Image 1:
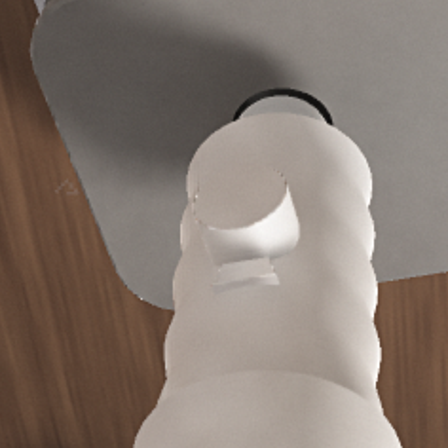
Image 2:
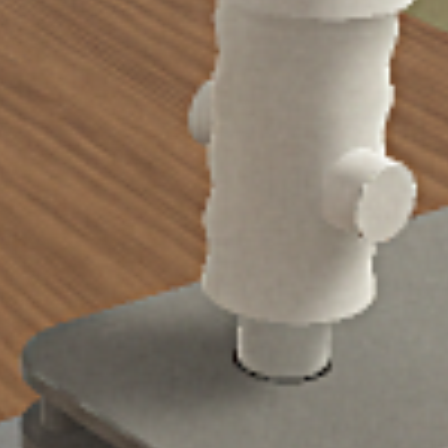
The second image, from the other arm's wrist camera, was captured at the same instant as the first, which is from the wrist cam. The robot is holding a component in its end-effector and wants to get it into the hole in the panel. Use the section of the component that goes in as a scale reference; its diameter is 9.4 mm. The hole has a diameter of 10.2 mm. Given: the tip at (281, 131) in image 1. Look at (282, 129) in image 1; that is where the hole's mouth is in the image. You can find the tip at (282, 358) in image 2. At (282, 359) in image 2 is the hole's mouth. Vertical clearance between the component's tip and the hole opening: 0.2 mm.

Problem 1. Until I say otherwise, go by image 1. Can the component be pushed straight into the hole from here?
Yes. It's lined up and straight, so slide it straight in.
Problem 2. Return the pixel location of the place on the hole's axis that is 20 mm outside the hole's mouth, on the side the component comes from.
(277, 273)
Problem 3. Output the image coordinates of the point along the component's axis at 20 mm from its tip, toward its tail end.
(275, 276)
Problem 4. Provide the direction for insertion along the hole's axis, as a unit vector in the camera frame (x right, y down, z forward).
[0.00, -0.51, 0.86]
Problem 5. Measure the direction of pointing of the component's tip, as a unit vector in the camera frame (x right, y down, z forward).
[0.01, -0.51, 0.86]
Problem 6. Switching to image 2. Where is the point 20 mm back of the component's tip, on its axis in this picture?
(295, 176)
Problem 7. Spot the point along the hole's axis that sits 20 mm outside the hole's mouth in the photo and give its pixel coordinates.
(296, 177)
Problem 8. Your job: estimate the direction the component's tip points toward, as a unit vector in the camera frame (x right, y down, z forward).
[-0.07, 0.92, 0.39]
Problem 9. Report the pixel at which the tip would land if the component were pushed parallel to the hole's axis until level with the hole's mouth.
(282, 360)
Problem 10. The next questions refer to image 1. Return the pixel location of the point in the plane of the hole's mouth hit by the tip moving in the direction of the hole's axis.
(281, 130)
